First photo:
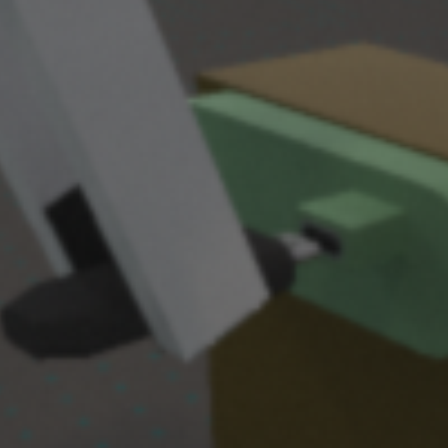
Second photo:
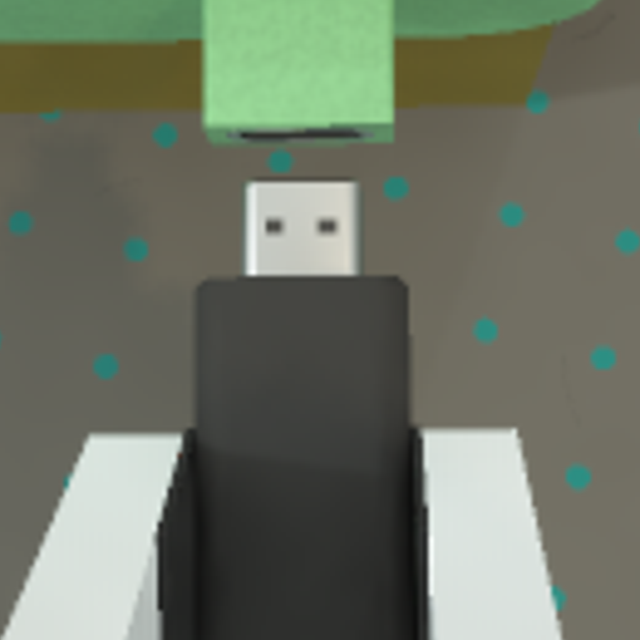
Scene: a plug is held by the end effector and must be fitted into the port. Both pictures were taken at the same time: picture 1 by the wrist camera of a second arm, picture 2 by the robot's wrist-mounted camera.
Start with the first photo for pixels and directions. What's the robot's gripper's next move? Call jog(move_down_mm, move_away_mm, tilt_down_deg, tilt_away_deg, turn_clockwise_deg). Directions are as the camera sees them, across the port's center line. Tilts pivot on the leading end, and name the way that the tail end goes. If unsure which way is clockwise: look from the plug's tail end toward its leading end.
jog(0.0, 0.0, -1, 0, 0)
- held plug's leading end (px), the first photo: [303, 244]
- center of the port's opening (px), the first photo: [321, 239]
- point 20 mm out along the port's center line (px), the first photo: [210, 272]
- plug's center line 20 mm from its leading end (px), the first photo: [191, 279]
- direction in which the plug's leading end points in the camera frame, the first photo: [0.69, -0.25, 0.67]
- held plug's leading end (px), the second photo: [301, 181]
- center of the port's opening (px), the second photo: [301, 134]
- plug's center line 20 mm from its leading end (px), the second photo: [303, 470]
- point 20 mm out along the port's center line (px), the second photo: [302, 421]
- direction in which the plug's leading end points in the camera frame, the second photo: [-0.02, -0.98, 0.17]
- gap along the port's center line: 3.3 mm
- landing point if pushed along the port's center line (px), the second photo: [301, 134]
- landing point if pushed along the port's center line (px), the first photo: [321, 239]

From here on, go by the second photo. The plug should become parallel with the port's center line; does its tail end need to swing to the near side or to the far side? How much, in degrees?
1° to the near side
